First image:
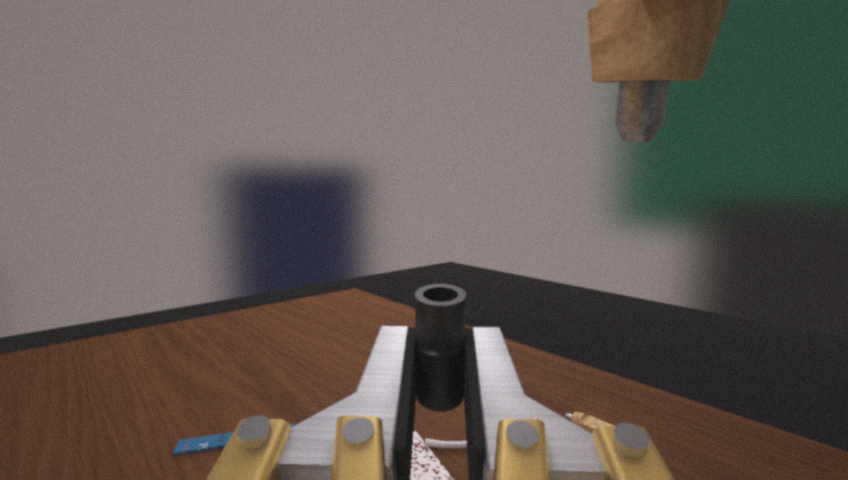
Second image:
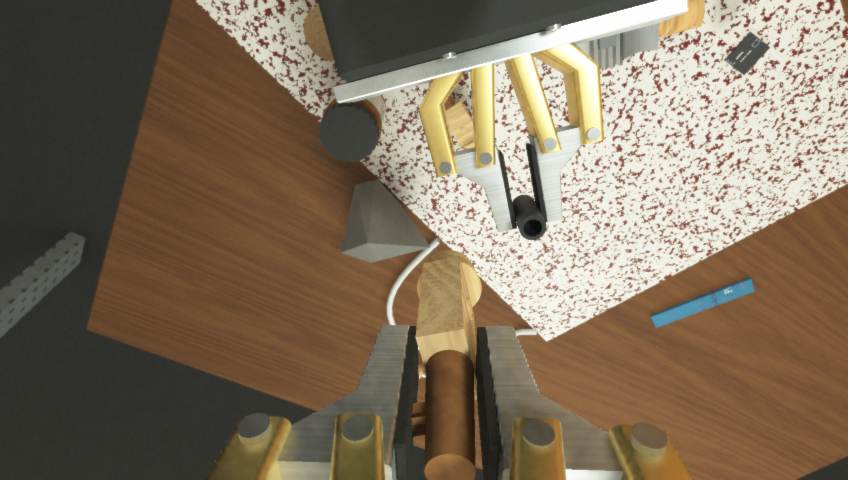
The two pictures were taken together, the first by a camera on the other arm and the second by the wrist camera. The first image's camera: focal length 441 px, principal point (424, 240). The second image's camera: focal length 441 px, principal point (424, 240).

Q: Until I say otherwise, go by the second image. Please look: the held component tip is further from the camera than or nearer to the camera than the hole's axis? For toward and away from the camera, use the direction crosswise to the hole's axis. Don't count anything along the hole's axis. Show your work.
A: The second image: tip at (448, 258), hole at (532, 228)
The first image: tip at (636, 140), hole at (440, 294)
Let g be the gap along the axis, d the offset away from the second image's camera, and s the offset to the right in the second image
s ≈ -28.9 mm
In the second image it looks -1.1 mm out along the axis: 0.43 g + 0.88 d + 0.18 s = -1.1
In the first image it looks 22.9 mm out along the axis: 0.91 g + 0.42 d - 0.01 s = 22.9
Solving: g = 29.3 mm, d = -9.7 mm
So: Nearer

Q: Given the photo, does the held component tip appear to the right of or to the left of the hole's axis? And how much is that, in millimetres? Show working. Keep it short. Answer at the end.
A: Tip at (448, 258), hole at (532, 228)
Gap along the axis ≈ 29.5 mm
Pushed straight in, it lands at (449, 221)
Its miss has a component of 80.5 px to the left
Scale that way ≈ 2.79 px/mm
Offset = 80.5 / 2.79 = 28.9 mm
So: 28.9 mm left

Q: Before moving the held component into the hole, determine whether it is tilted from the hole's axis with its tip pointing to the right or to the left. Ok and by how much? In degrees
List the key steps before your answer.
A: Tip at (448, 258)
50 mm back along its center line: (449, 371)
If it were straight, that would be at (448, 373)
The difference has a component of 1.2 px to the right
At about 4.93 px/mm, that's 1.2 / 4.93 = 0.2 mm
Its tail end leans asin(0.2 / 50) = 0° that way
So: 0 degrees

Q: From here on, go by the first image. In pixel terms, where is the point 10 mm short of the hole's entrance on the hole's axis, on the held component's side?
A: (440, 244)

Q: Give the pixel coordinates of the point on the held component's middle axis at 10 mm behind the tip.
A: (645, 68)

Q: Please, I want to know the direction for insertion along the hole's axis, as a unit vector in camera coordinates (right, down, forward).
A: [0.01, 0.95, 0.30]

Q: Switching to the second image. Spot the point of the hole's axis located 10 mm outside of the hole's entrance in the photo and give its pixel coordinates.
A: (537, 239)

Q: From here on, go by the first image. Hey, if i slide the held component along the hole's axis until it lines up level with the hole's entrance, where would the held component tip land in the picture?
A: (611, 318)
